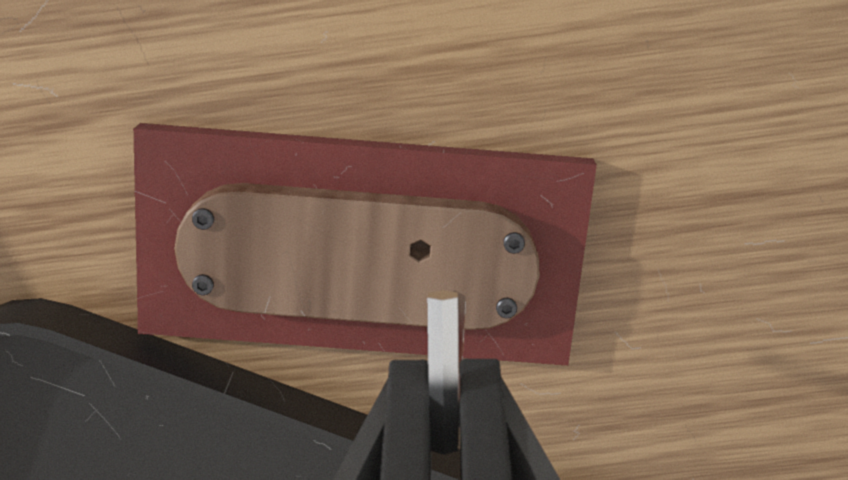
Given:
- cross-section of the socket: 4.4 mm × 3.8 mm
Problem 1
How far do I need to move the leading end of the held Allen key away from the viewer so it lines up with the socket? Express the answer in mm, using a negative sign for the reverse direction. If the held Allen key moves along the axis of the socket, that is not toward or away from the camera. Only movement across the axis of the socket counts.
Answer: -2.1

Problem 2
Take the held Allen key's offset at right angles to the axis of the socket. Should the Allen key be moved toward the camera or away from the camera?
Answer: toward the camera

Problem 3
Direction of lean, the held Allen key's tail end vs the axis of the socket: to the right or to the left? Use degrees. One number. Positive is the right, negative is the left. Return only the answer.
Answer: -3

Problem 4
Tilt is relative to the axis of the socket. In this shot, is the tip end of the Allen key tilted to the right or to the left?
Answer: It's tilted to the right.

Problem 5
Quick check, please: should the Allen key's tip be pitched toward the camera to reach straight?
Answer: Yes
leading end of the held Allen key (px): (455, 301)
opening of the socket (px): (420, 251)
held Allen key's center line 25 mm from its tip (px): (450, 355)
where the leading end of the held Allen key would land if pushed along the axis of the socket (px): (453, 261)
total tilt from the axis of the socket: 6 degrees
